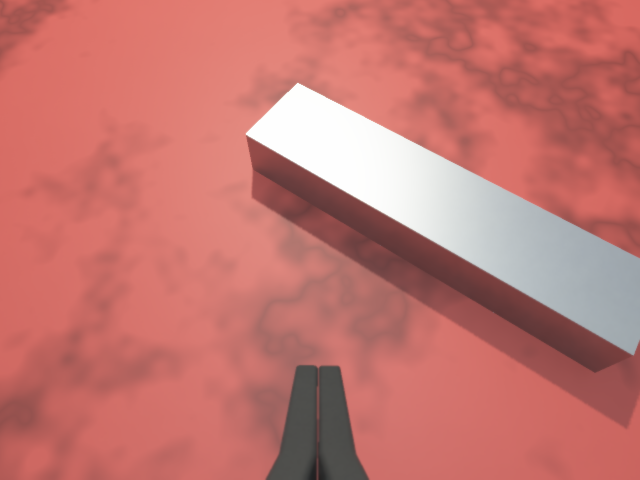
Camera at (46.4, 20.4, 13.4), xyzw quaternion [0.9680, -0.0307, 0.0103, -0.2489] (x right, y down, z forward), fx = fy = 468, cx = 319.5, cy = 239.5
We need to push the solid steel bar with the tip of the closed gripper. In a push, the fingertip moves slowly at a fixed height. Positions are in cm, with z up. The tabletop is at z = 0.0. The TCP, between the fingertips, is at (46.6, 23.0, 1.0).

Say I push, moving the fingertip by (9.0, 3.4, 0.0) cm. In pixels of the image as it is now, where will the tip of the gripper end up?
(609, 248)

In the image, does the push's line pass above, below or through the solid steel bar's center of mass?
Below it

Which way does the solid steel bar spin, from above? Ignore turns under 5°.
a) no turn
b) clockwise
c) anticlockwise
c
